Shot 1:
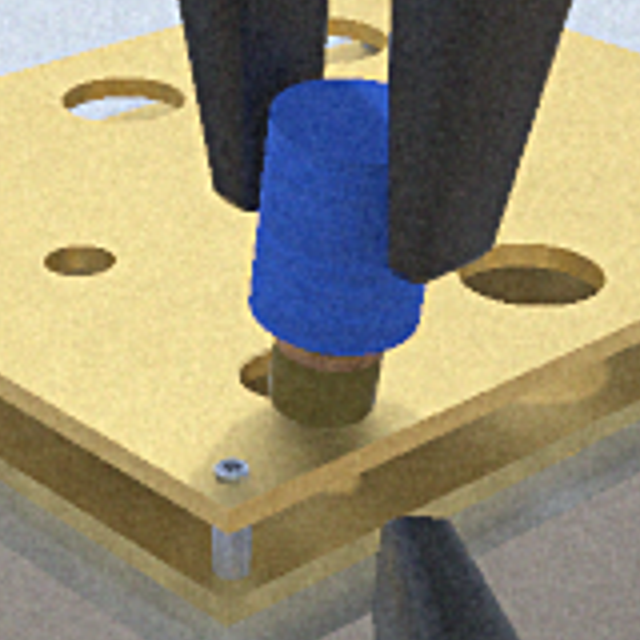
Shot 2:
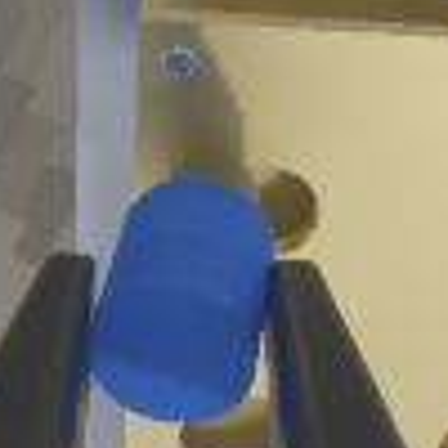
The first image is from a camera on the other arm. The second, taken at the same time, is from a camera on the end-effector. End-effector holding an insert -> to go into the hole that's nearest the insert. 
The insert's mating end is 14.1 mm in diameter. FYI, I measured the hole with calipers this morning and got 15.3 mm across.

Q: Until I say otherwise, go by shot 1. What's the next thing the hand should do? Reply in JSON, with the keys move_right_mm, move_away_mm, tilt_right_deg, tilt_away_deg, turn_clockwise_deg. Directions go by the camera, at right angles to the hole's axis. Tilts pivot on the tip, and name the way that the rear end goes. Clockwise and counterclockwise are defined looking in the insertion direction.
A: {"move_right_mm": -3.2, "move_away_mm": 8.7, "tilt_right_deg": -5, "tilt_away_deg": 5, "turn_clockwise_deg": 0}
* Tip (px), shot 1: (320, 398)
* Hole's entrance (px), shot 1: (297, 373)
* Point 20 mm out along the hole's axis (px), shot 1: (302, 232)
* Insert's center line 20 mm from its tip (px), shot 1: (340, 262)
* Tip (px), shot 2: (210, 192)
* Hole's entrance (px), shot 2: (266, 213)
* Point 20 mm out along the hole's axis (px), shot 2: (270, 294)
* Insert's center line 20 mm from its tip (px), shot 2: (192, 271)
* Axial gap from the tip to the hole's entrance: 1.0 mm
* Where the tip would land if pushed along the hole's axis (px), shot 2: (210, 188)
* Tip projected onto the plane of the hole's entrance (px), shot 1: (320, 405)
